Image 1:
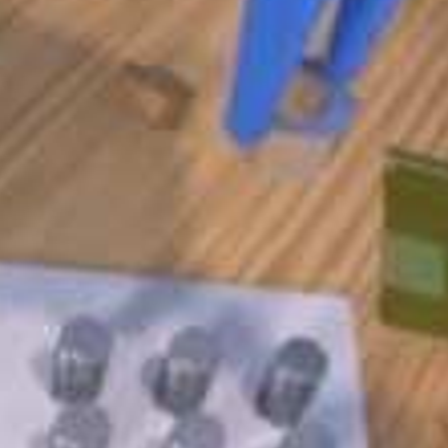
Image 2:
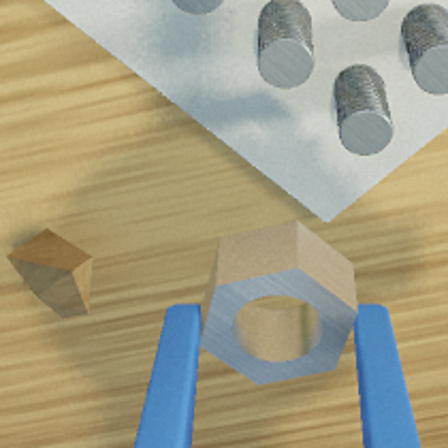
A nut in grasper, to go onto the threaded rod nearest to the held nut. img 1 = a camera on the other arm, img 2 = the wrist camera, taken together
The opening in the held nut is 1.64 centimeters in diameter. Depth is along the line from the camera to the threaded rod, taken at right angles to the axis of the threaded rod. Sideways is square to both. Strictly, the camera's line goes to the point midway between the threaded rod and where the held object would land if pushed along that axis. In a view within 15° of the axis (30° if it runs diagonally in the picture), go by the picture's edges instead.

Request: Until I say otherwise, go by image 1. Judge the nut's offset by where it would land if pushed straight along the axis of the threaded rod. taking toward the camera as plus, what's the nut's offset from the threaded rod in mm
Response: -2 mm
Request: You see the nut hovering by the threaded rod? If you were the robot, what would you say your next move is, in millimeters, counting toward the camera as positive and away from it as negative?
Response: +2 mm
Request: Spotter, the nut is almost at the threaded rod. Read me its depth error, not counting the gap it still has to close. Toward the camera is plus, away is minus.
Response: -2 mm
